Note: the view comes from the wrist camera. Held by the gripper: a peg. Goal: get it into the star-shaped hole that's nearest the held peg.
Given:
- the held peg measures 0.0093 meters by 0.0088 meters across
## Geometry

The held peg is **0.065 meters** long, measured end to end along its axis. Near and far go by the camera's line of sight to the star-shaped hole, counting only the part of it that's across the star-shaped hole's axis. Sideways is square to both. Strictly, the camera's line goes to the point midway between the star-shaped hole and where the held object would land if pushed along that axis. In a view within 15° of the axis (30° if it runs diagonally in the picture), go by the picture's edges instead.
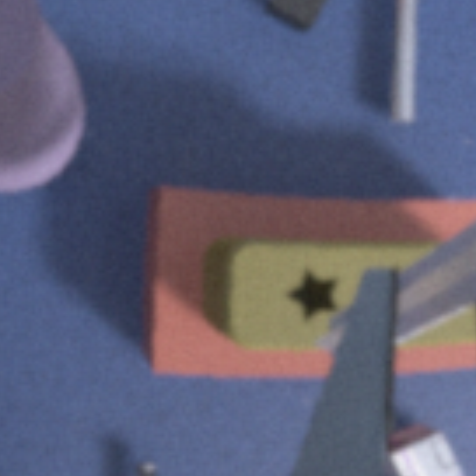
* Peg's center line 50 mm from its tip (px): (467, 271)
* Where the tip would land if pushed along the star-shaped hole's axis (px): (303, 329)
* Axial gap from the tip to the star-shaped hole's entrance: 22.1 mm
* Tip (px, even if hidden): (340, 343)
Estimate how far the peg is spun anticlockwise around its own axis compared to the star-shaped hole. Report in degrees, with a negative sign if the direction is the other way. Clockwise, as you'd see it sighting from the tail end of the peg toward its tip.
0
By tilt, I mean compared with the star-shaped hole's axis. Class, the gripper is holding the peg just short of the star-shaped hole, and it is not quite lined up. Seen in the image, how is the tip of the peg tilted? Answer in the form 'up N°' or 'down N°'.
down 17°
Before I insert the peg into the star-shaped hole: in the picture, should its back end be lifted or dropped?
Dropped
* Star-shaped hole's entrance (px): (314, 295)
